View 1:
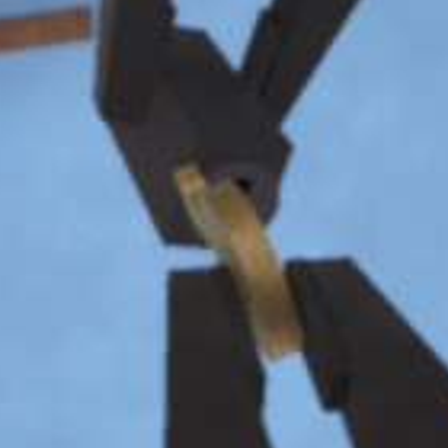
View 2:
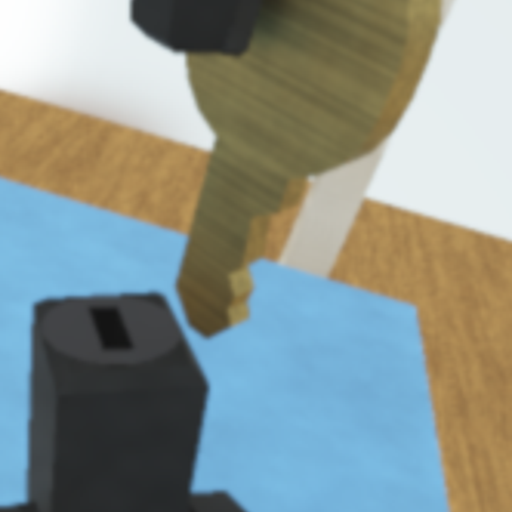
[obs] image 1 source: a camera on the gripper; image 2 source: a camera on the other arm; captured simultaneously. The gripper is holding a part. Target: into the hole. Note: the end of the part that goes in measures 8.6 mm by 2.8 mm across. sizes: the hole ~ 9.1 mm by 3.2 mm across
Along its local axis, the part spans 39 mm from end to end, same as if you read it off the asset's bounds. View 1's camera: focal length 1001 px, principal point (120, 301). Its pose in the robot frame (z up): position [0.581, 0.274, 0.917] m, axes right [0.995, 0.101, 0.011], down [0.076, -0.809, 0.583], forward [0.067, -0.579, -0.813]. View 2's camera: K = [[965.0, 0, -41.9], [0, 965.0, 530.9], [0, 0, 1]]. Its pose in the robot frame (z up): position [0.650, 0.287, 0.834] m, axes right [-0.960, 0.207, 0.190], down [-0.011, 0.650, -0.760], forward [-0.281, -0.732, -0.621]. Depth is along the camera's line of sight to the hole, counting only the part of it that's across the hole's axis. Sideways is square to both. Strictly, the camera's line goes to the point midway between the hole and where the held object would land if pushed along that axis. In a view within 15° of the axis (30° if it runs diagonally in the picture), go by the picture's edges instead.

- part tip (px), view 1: (186, 181)
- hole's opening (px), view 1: (233, 205)
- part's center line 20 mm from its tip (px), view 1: (227, 239)
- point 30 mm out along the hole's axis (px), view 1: (308, 330)
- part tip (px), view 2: (206, 328)
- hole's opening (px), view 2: (110, 328)
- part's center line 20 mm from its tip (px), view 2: (266, 141)
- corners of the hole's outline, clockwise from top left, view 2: (88, 308), (117, 306), (134, 349), (103, 351)
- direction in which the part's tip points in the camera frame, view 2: [-0.06, 0.64, 0.76]
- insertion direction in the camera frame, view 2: [0.02, 0.75, 0.66]
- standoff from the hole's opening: 1.6 mm
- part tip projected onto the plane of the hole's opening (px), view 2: (204, 342)
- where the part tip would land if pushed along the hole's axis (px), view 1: (183, 176)
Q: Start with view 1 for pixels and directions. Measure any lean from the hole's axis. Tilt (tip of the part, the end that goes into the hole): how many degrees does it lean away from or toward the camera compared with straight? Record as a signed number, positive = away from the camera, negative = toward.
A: 9°
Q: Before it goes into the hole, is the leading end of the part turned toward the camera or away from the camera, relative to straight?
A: away
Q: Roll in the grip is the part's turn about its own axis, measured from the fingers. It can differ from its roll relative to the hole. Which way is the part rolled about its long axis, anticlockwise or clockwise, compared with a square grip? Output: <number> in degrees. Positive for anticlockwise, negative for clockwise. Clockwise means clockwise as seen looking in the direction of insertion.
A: +18
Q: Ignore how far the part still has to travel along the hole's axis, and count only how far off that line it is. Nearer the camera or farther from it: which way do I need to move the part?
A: Farther from it.
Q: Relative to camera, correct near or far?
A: Far
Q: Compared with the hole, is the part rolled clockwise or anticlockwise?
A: anticlockwise
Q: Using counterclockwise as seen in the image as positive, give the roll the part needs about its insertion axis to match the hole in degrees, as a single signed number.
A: -32
